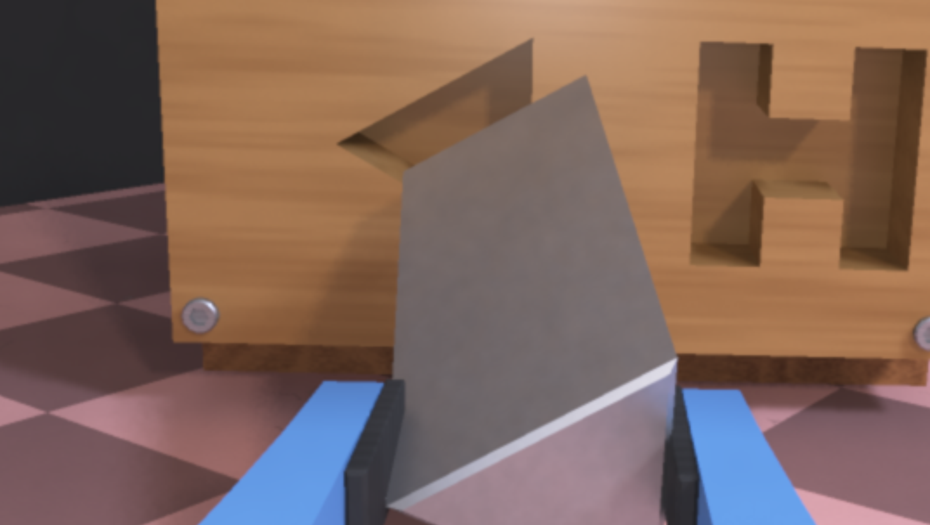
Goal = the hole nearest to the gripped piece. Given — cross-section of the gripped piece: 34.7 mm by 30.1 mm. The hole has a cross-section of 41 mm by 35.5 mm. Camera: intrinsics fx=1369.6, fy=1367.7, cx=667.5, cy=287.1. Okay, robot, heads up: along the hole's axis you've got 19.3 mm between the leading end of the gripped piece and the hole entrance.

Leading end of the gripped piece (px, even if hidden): [523, 170]
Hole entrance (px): [466, 148]
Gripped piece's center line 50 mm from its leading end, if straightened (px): [506, 231]
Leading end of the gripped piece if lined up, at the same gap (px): [456, 165]
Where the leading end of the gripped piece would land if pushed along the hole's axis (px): [528, 152]

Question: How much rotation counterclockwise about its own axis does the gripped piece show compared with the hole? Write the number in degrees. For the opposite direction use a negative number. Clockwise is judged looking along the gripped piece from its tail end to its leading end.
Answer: 0

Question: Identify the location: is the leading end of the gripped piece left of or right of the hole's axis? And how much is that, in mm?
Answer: Right, 11 mm

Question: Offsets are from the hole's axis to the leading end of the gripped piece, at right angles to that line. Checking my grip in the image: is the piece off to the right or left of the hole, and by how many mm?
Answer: Right, 11 mm

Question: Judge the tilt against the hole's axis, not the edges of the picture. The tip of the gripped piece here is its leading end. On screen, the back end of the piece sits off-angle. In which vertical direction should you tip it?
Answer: Up

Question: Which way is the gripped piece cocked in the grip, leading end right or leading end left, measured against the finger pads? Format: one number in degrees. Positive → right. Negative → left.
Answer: -6

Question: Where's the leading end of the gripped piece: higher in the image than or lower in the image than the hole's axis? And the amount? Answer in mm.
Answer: Lower, 1 mm

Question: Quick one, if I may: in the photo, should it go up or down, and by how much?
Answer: Up, 1 mm

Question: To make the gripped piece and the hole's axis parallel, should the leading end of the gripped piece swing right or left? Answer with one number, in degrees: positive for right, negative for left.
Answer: 6

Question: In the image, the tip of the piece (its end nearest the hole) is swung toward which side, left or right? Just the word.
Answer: left
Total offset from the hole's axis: 11 mm
